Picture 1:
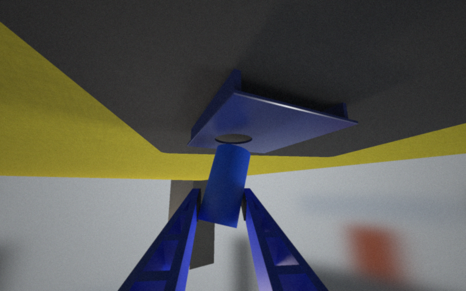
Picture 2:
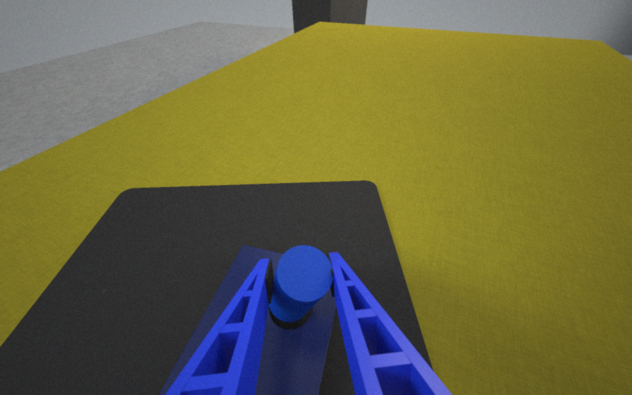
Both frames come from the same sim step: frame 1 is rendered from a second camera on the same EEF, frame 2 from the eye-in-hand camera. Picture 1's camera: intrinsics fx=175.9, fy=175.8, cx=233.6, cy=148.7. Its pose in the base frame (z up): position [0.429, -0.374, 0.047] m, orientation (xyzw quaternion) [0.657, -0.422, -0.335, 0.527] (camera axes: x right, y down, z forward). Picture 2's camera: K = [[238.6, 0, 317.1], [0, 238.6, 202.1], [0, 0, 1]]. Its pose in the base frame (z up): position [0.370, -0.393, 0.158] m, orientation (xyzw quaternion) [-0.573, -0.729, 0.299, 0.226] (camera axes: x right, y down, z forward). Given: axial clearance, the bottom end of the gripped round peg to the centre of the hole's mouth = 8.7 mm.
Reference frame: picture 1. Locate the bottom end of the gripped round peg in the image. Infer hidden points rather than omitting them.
(233, 152)
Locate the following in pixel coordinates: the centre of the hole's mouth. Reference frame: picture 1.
(233, 139)
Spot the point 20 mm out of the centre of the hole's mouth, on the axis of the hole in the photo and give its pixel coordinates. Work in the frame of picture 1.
(233, 168)
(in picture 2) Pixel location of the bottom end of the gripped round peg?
(289, 299)
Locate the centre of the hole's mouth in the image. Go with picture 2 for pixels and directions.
(291, 305)
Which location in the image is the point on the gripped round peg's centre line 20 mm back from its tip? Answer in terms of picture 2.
(295, 289)
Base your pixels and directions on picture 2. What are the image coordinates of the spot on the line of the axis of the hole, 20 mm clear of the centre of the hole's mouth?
(287, 291)
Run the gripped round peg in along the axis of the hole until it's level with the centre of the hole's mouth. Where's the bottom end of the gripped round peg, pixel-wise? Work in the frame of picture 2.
(291, 305)
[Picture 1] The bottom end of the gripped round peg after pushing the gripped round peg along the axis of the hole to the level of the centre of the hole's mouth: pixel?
(233, 139)
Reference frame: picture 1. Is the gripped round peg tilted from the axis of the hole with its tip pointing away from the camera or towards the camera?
away
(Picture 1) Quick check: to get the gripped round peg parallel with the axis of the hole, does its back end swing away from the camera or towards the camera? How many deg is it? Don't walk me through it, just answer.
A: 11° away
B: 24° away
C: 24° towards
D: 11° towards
A
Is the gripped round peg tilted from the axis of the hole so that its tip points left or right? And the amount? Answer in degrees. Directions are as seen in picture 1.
12° right
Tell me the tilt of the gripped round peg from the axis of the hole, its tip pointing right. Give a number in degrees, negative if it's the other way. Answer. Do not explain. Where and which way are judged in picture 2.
-11
